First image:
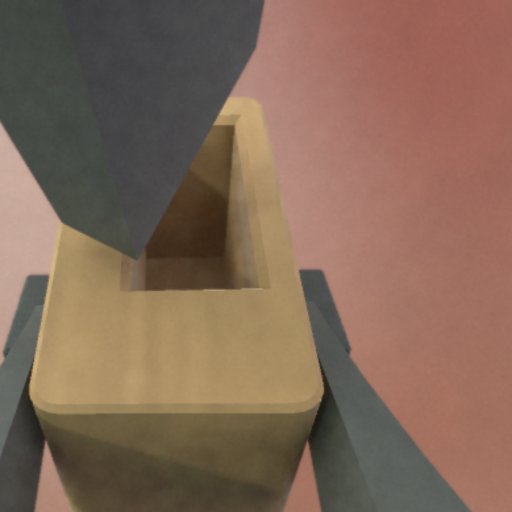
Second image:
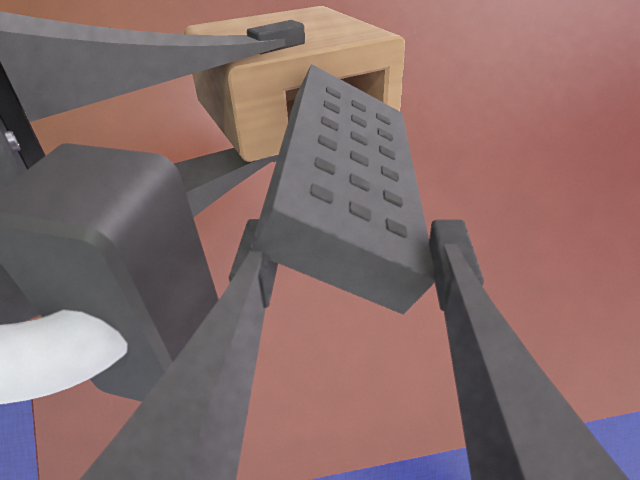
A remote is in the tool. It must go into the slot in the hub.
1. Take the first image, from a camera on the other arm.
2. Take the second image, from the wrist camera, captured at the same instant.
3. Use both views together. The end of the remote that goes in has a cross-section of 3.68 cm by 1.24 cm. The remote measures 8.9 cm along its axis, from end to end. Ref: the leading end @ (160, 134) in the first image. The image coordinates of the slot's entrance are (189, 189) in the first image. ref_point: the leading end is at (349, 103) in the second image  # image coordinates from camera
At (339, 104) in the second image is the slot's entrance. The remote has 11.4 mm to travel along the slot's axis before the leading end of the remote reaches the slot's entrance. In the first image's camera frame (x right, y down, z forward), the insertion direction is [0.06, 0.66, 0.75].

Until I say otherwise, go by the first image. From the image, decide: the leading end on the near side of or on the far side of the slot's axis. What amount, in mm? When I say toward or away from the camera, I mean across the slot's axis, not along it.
1.9 mm to the near side

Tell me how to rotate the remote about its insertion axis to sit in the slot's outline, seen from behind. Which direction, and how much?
Counterclockwise, 29 degrees

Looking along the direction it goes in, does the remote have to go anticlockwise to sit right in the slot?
Yes

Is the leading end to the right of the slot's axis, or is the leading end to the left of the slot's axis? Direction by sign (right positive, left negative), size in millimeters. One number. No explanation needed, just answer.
-4.4

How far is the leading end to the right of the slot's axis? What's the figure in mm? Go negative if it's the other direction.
-4.4

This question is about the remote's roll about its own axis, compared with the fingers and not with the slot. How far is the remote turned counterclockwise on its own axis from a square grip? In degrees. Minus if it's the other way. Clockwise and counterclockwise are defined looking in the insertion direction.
-29

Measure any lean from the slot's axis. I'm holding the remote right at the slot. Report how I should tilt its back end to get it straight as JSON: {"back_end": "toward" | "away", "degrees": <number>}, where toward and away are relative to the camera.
{"back_end": "away", "degrees": 30}

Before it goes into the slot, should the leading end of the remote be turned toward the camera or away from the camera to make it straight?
toward
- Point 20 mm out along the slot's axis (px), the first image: (191, 69)
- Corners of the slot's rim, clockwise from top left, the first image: (137, 121), (235, 118), (260, 282), (129, 284)
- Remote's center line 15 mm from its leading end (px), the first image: (155, 73)
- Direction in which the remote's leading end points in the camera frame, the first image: [0.09, 0.19, 0.98]
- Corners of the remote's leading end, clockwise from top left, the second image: (311, 63), (402, 112), (383, 140), (296, 95)
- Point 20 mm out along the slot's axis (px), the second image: (366, 122)
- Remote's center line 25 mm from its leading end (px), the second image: (348, 133)
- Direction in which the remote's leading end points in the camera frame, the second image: [0.06, -0.62, 0.79]
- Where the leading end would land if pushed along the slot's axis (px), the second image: (334, 93)
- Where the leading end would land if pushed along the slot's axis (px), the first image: (162, 197)

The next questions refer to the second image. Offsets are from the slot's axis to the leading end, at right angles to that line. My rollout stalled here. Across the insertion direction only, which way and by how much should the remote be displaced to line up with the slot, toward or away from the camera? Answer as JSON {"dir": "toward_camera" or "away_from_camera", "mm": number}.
{"dir": "away_from_camera", "mm": 4.3}

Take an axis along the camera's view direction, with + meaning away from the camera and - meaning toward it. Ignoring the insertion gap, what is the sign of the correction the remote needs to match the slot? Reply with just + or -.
+
